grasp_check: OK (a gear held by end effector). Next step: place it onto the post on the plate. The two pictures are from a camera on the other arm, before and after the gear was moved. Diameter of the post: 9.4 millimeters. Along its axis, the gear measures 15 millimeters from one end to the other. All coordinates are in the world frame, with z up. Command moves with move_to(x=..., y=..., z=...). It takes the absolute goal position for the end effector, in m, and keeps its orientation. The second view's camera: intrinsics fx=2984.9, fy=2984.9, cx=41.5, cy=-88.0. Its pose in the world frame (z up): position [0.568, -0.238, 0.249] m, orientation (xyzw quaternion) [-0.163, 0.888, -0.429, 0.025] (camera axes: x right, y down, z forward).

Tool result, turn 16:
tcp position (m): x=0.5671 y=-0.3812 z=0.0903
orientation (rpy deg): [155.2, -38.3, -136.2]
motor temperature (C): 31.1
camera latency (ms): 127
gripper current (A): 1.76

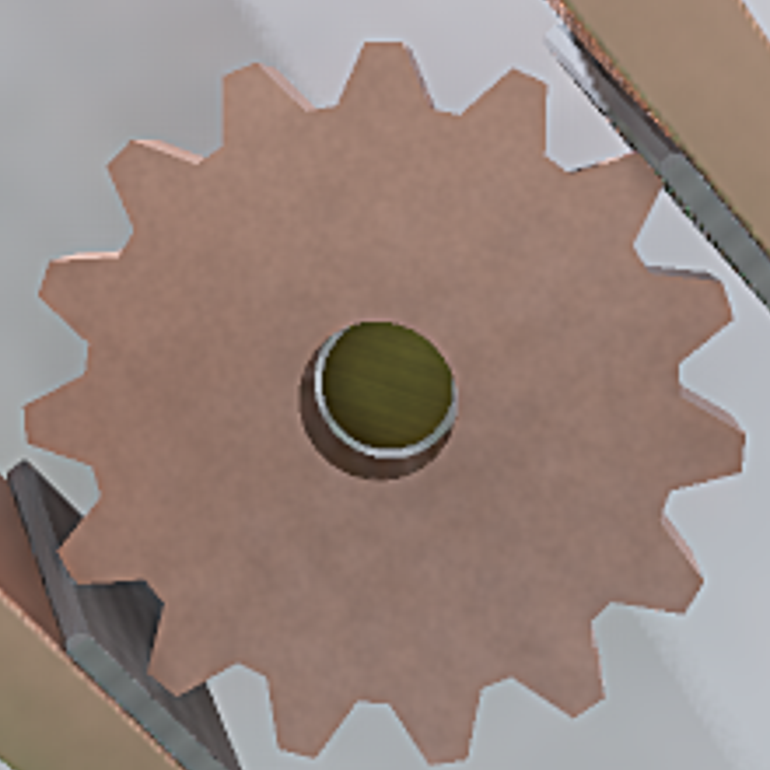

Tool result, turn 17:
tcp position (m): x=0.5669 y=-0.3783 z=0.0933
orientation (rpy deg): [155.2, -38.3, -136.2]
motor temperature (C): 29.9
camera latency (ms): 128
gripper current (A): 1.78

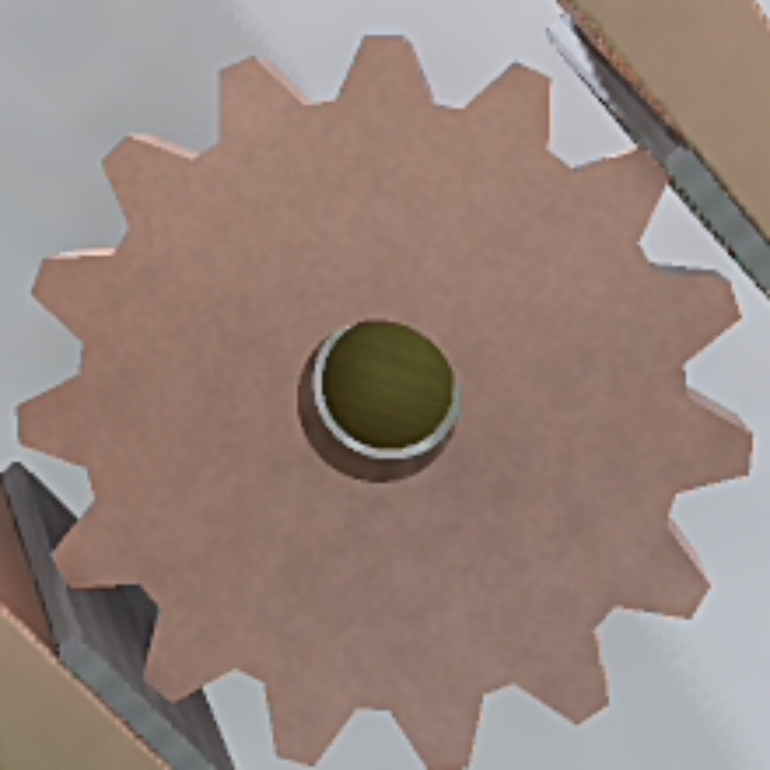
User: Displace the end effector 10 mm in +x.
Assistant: move_to(x=0.5769, y=-0.3783, z=0.0933)
